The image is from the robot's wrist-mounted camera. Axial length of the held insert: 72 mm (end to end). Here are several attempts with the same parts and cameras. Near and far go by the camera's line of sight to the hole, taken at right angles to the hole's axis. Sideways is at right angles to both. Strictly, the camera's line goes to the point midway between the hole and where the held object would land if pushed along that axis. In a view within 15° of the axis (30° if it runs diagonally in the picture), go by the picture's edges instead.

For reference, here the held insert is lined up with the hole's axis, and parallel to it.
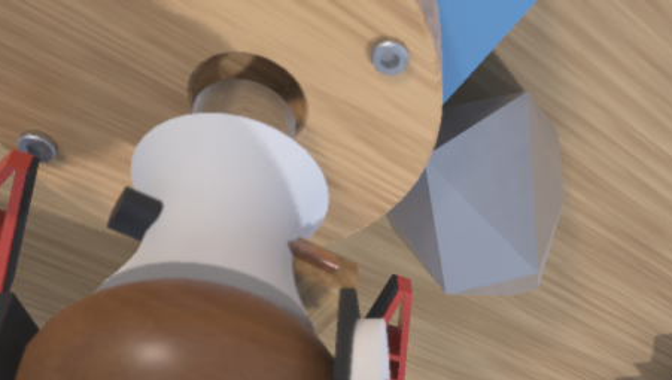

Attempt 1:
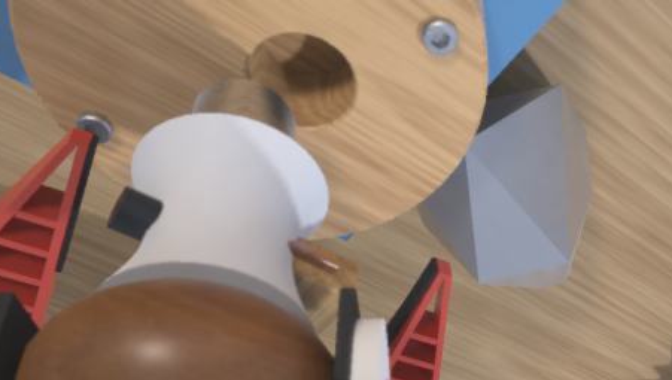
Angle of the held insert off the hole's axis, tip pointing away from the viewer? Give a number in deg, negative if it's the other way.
-2
